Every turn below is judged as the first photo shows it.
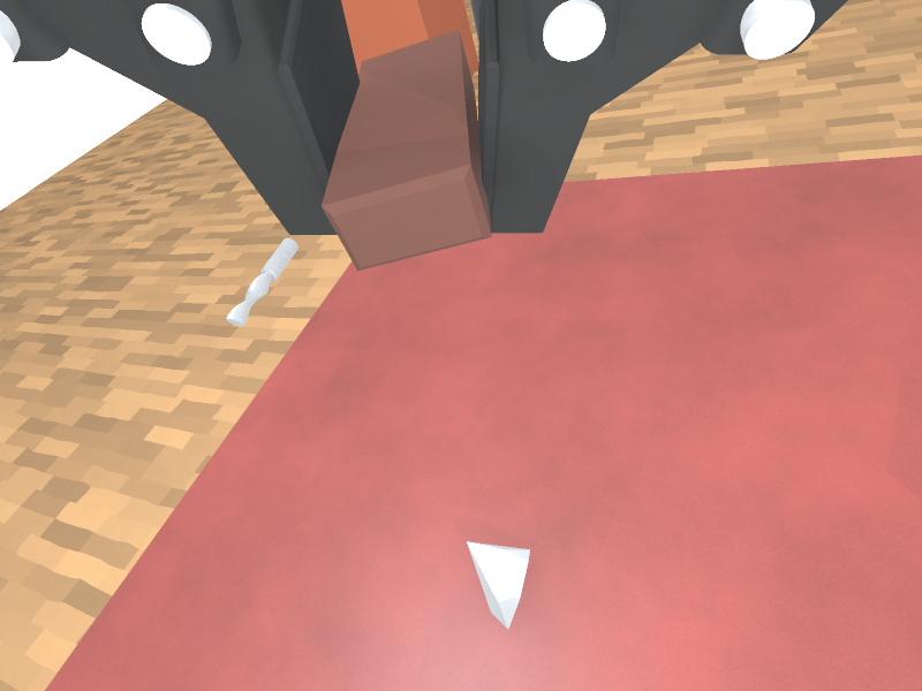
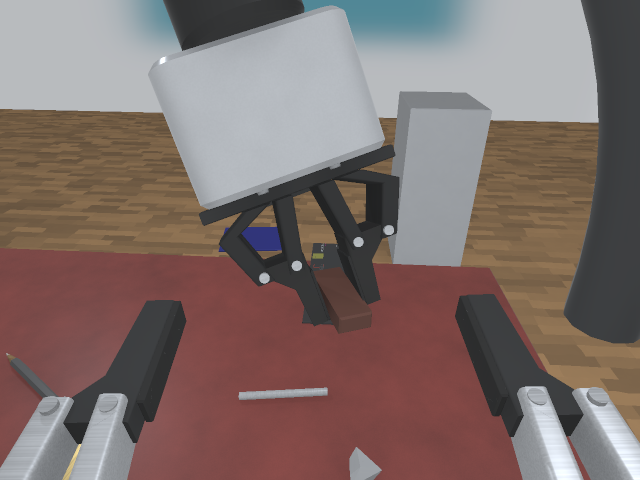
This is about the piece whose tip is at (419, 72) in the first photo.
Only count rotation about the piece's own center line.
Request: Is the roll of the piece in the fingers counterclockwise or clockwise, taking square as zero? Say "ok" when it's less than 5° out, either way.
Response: counterclockwise

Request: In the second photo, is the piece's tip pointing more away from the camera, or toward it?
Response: toward
